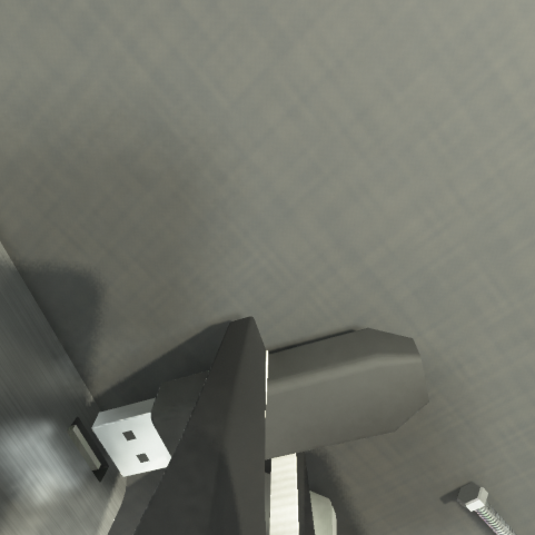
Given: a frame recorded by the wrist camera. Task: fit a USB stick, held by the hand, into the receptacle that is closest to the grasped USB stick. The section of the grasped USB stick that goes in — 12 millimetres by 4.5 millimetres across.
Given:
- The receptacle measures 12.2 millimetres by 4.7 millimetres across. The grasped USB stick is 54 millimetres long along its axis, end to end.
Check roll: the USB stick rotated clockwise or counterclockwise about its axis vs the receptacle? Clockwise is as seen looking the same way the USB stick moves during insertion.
counterclockwise
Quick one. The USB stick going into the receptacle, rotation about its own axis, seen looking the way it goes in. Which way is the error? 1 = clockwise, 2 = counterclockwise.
2
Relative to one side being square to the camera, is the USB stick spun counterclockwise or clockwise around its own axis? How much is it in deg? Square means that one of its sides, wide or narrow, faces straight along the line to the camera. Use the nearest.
counterclockwise, 35°
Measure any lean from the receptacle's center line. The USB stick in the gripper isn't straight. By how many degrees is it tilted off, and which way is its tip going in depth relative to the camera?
3°, tip toward the camera
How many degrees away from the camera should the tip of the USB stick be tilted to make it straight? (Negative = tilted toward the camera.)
3°
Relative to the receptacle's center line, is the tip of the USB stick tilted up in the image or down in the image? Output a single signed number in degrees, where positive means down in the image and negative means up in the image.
1
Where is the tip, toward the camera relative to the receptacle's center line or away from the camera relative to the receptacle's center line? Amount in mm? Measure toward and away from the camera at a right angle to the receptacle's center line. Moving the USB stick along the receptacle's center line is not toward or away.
0 mm
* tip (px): (110, 445)
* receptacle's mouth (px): (89, 449)
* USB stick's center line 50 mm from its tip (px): (394, 376)
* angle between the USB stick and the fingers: 90°
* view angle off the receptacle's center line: 55°
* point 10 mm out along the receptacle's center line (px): (137, 439)
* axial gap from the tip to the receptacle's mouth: 5 mm
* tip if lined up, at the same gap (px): (110, 445)
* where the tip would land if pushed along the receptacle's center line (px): (89, 450)
